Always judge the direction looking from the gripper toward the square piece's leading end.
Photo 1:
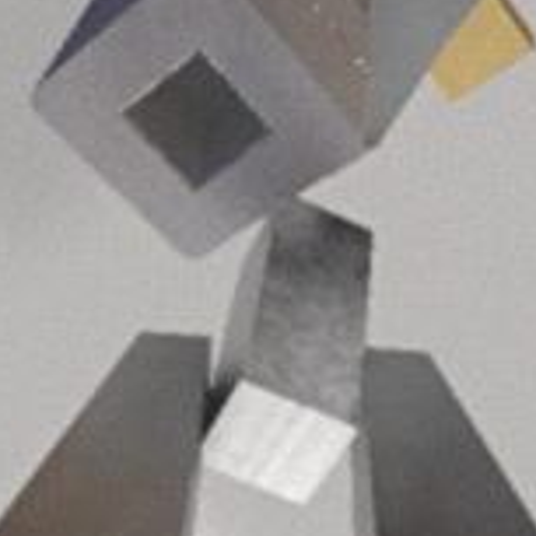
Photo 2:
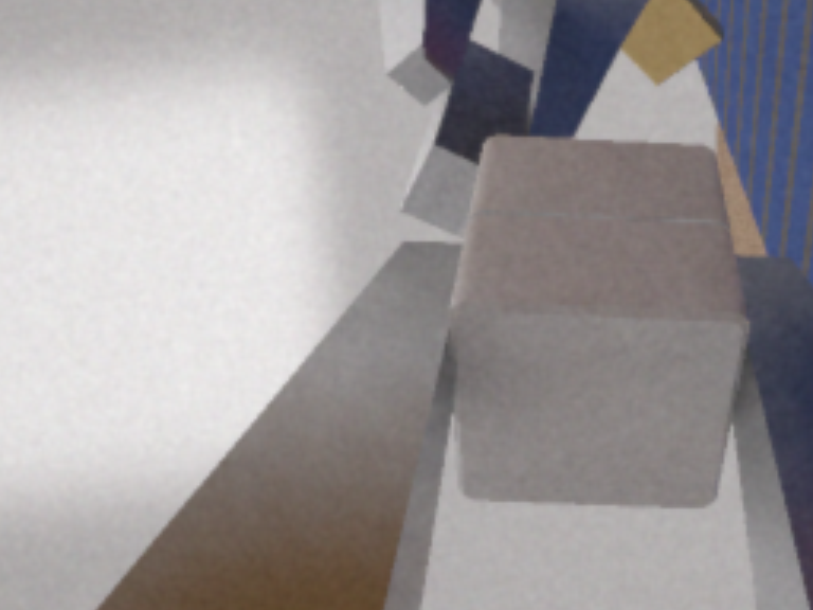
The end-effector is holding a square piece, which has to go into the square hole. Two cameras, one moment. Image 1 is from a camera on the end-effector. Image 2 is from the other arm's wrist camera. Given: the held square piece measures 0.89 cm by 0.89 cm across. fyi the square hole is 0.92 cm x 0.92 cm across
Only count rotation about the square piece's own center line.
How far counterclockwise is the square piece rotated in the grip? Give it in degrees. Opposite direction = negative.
-20
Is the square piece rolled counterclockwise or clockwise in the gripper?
clockwise
